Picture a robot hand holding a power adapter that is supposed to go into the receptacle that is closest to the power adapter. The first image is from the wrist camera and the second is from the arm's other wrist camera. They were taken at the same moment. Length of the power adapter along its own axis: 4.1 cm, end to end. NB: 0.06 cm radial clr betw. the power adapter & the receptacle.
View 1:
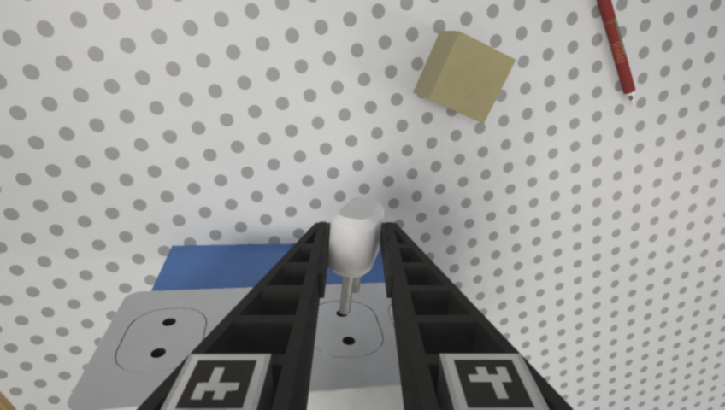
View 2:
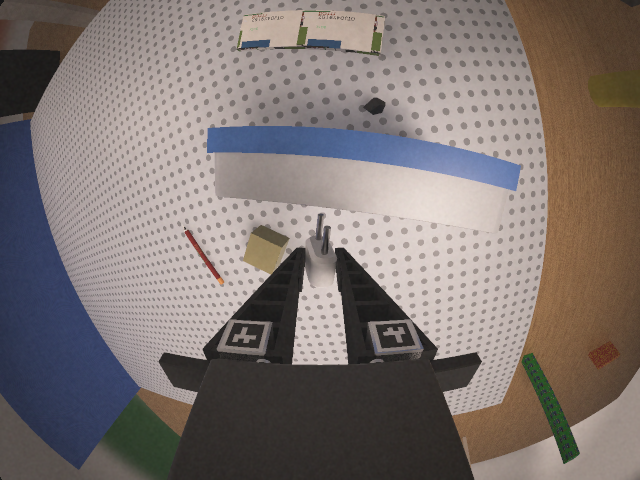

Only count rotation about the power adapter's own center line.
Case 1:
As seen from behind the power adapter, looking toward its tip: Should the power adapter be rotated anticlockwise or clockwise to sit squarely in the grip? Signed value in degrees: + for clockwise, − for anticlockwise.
-12
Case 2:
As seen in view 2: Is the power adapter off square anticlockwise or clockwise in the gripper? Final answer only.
anticlockwise
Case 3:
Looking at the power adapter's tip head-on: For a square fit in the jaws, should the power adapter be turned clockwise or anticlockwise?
clockwise
